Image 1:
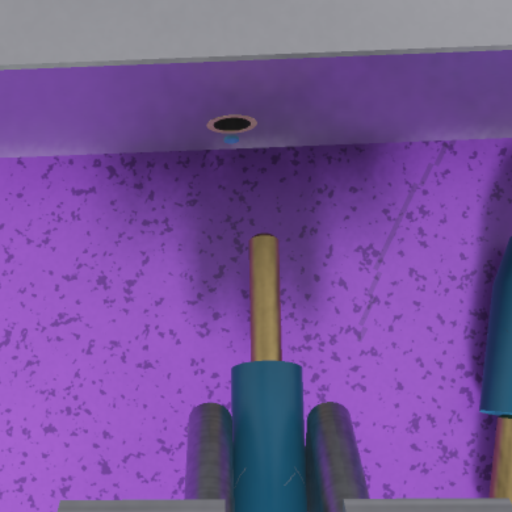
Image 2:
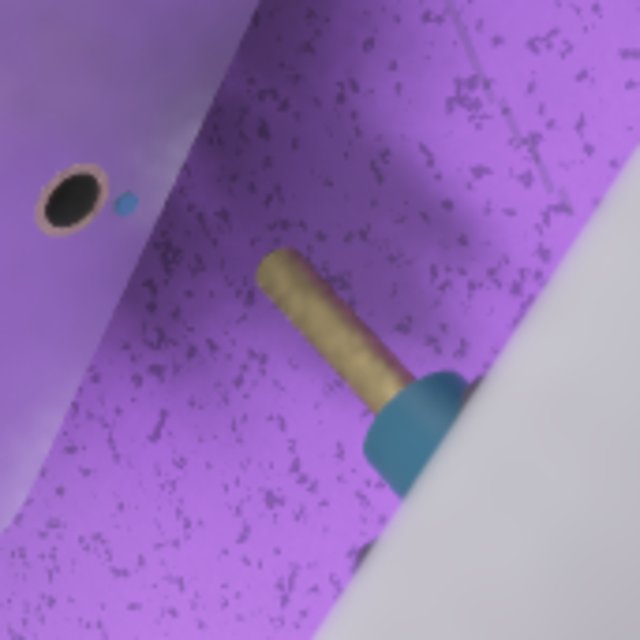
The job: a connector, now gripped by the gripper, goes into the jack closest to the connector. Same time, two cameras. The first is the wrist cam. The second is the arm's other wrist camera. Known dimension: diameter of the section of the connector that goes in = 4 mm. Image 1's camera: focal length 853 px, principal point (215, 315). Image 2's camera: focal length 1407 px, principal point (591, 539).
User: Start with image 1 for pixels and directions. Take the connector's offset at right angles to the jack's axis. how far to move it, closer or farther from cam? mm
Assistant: closer, 6.8 mm
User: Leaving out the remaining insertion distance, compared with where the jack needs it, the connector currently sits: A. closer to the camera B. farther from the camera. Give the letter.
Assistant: B
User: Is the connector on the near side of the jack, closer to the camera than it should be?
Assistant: No
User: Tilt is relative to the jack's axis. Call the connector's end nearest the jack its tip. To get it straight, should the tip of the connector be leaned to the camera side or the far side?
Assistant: Lean it 9.2° to the camera side.
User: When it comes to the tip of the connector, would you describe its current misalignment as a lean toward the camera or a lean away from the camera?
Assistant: Away
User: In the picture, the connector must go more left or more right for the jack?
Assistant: More left
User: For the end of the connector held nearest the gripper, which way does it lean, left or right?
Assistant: left
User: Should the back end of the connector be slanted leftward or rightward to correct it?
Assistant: It should be slanted rightward.
